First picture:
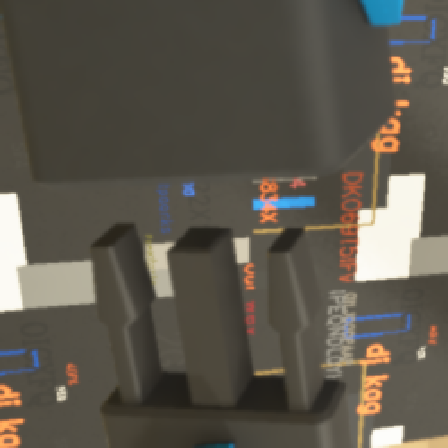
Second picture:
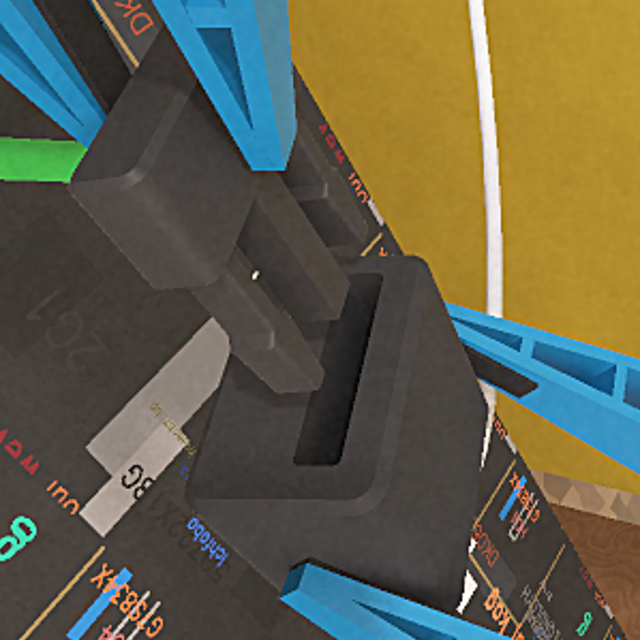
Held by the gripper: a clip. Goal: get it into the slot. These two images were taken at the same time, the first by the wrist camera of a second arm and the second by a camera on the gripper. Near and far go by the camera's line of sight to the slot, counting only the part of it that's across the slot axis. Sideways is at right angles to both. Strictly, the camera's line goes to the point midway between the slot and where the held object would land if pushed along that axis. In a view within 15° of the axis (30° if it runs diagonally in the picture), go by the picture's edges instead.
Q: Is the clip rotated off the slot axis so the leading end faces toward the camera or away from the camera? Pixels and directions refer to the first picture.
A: toward
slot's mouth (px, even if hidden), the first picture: [210, 161]
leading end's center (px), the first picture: [199, 237]
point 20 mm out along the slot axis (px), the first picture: [230, 286]
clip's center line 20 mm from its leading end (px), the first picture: [217, 348]
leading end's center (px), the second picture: [324, 305]
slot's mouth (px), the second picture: [341, 362]
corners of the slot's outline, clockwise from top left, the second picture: [342, 273], [384, 272], [339, 466], [291, 466]
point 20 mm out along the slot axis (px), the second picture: [297, 293]
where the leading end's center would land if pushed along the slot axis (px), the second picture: [348, 344]
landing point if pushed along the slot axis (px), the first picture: [187, 163]
